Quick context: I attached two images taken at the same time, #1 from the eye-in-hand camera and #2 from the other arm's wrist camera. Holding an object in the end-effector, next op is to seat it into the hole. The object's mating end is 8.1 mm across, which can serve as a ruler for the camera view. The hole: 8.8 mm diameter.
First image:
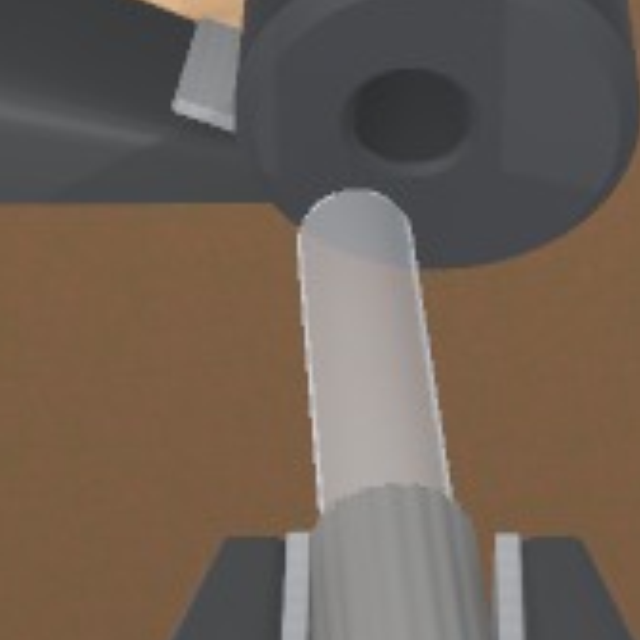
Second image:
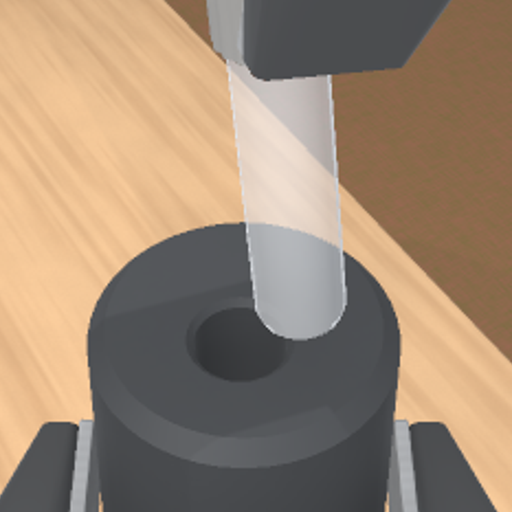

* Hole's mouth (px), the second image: (240, 338)
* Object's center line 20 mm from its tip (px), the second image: (284, 124)
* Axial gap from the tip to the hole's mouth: 6.4 mm
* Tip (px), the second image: (301, 309)
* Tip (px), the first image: (353, 230)
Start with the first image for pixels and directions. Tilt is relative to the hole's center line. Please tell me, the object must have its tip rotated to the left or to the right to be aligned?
To the right.
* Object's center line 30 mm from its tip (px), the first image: (392, 563)
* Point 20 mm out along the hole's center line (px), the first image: (410, 328)
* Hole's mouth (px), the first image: (410, 123)
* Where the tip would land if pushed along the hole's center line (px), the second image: (299, 358)
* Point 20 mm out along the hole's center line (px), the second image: (240, 175)
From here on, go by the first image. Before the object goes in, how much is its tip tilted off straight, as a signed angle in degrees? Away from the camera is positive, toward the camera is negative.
+4°
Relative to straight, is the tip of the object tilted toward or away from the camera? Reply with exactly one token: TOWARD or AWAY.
AWAY
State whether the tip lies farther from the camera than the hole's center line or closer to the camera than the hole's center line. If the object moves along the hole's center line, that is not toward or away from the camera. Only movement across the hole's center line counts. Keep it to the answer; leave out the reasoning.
Farther
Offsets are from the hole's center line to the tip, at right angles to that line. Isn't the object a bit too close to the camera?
No
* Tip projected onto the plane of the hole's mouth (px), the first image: (355, 168)
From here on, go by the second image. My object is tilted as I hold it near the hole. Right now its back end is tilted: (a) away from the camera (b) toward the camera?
a
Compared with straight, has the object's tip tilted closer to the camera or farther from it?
Closer to the camera.
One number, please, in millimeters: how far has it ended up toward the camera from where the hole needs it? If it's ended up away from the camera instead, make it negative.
+2.2 mm
